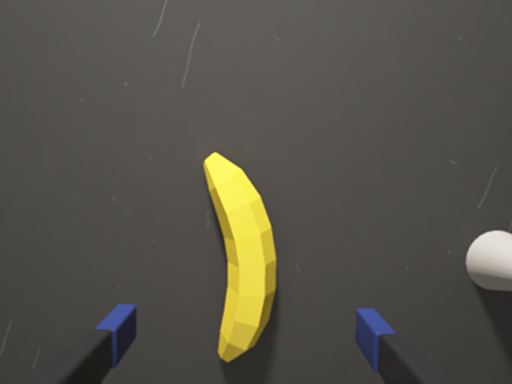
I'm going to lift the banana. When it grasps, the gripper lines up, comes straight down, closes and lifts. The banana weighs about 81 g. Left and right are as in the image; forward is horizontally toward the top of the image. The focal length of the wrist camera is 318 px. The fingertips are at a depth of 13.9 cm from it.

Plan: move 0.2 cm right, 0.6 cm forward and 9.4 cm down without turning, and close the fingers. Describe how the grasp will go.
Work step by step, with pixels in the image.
Open fingertips: [185, 251] and [316, 254]
Their height above the table: 0.7 cm
Way in: clear.
The fingers overlap it by 2.3 cm from their tips.
Width at the pads: 3.5 cm
Once gripped, the pads press on it about 5° from head-on.
Weight: about 81 g
Center of mass: [243, 260], 0.6 cm horizontally from the middle of where it's gripped
The pads can hold that.
Answer: It's held firmly, and lifts cleanly.
